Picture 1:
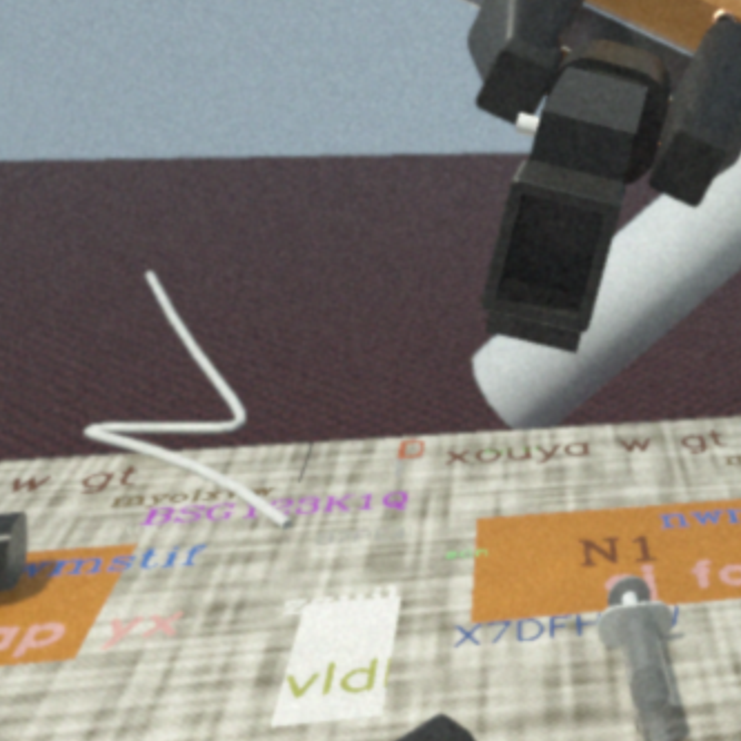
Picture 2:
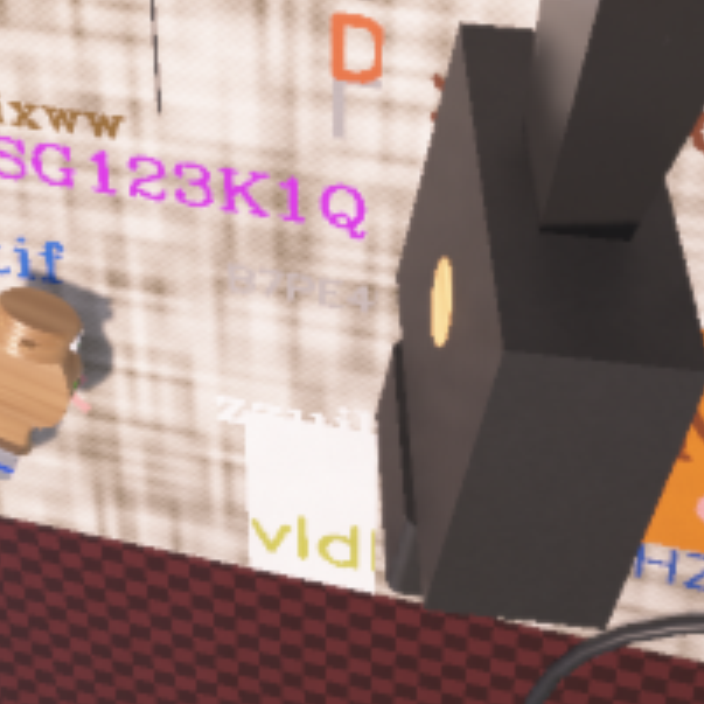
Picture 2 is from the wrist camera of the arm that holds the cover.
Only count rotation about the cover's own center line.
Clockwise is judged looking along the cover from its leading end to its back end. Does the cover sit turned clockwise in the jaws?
No
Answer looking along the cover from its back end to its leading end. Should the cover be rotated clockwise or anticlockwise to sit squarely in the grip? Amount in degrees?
11° anticlockwise
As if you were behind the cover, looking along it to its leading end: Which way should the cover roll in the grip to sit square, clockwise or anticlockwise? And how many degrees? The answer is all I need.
11° anticlockwise
